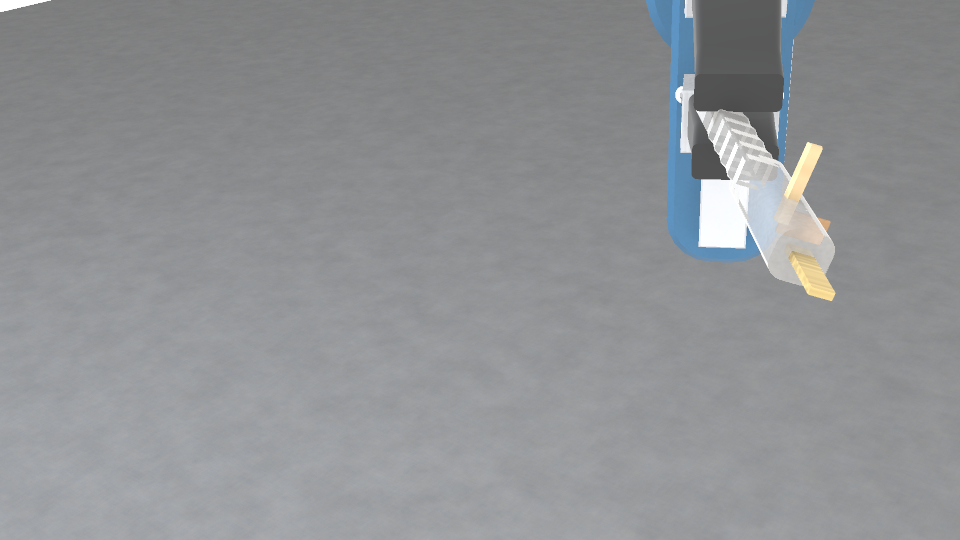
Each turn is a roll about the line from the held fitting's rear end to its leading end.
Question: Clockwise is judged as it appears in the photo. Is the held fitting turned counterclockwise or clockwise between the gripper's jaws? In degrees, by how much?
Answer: Clockwise, 19°
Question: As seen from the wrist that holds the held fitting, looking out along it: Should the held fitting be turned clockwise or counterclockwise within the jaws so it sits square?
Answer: Clockwise
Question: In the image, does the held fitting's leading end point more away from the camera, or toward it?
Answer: Toward
